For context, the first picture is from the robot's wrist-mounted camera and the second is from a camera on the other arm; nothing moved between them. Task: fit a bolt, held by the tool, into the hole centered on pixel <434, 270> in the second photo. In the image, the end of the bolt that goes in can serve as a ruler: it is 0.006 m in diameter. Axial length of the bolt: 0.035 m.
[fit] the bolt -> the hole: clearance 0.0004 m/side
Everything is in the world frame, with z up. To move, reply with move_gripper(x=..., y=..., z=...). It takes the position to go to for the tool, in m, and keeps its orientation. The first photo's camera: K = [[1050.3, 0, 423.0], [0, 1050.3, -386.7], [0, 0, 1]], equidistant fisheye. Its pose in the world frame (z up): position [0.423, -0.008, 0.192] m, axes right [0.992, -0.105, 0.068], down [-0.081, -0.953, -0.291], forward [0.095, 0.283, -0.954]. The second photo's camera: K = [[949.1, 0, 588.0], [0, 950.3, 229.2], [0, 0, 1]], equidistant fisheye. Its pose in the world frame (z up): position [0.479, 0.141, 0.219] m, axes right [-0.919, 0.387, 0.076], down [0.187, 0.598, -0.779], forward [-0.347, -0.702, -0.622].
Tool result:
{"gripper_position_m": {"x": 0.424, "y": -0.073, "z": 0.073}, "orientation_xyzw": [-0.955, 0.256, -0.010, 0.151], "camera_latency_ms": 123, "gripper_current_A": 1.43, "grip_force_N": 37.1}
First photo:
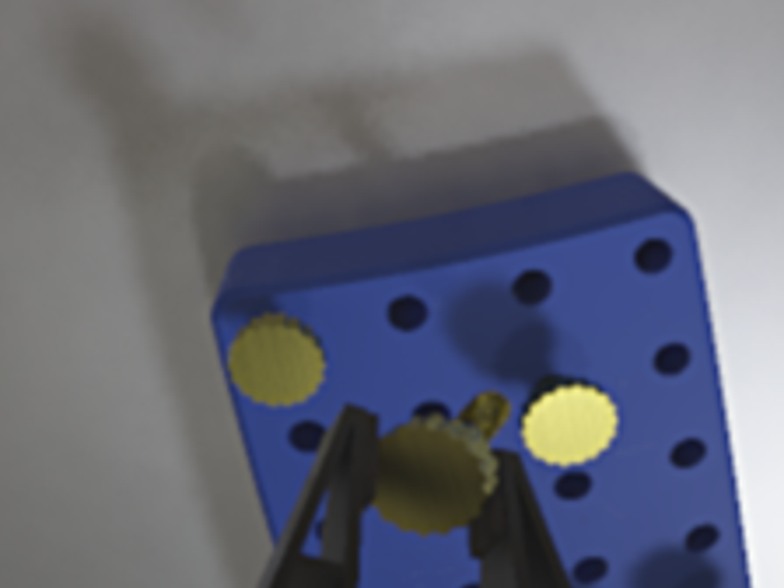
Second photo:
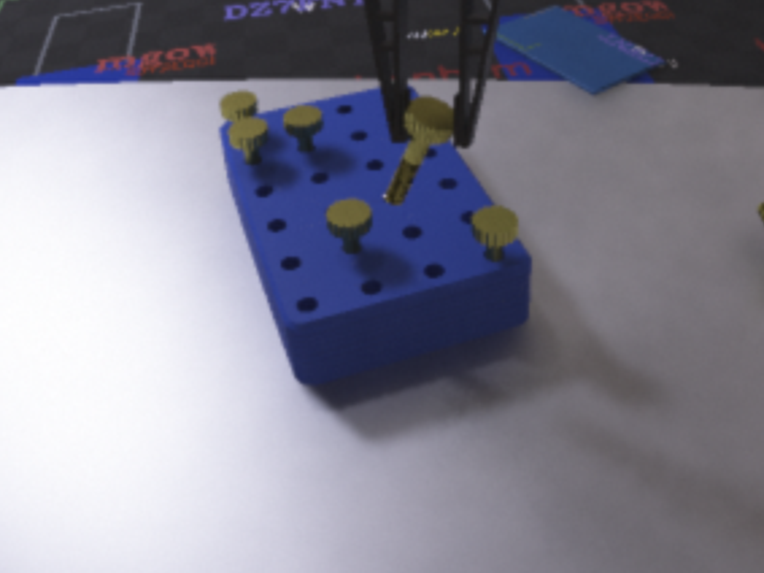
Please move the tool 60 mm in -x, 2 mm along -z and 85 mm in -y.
move_gripper(x=0.364, y=-0.158, z=0.071)
